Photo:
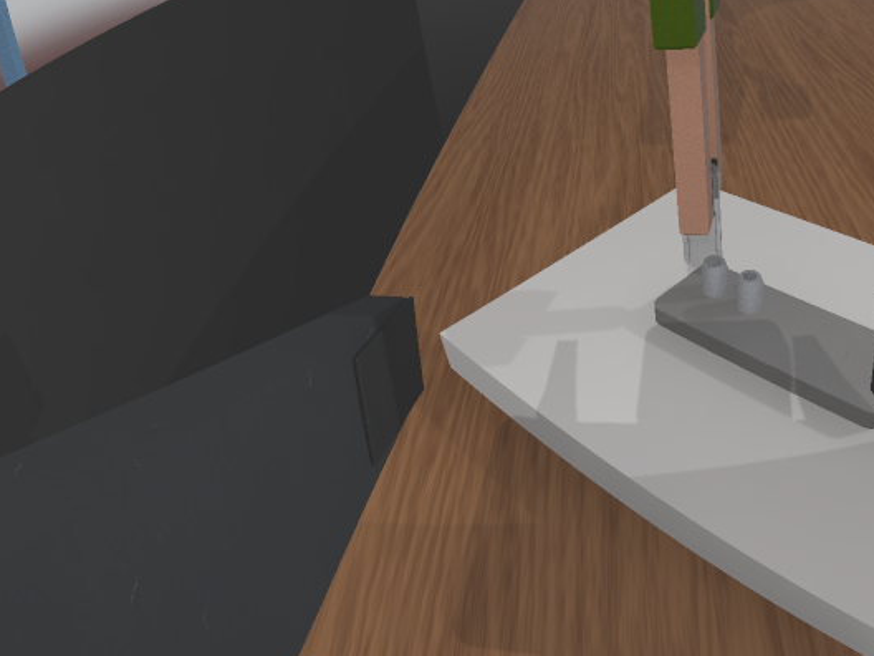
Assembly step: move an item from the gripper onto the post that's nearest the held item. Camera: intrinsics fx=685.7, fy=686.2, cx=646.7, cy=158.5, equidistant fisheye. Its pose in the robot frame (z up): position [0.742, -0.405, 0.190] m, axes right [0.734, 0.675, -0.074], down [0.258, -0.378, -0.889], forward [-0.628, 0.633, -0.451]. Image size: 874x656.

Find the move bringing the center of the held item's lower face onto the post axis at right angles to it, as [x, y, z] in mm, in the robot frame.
[3.4, 2.3, 0.0]

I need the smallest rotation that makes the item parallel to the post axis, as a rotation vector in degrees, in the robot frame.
[3, 3, 0]

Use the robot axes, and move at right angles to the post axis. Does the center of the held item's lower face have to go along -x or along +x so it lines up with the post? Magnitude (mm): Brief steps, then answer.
Move right ≈ 4.1 mm, along [0.77, 0.63, 0.00]
Move to the far side ≈ -0.4 mm, along [-0.63, 0.77, 0.00]
x: 4.1 × 0.77 + -0.4 × -0.63 = 3.4 mm
Final answer: 3.4 mm +x

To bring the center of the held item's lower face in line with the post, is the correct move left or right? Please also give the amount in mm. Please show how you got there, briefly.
Lower end at (703, 258), post at (714, 261)
Gap along the axis ≈ 1.1 mm
Pushed straight on, it lands at (703, 260)
Its miss has a component of 10.9 px left
Scale that way ≈ 2.68 px/mm
Offset = 10.9 / 2.68 = 4.1 mm
Final answer: 4.1 mm right

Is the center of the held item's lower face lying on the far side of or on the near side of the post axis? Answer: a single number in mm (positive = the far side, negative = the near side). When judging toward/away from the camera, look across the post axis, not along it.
0.4

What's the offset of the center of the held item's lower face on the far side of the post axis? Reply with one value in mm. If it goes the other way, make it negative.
0.4
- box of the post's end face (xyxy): [703, 254, 724, 267]
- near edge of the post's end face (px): (714, 267)
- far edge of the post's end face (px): (714, 254)
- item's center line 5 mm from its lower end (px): (702, 246)
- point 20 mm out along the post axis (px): (713, 215)
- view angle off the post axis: 54°
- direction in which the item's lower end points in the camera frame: [0.08, 0.92, 0.38]
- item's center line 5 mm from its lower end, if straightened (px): (702, 247)
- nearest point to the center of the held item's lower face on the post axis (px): (714, 258)
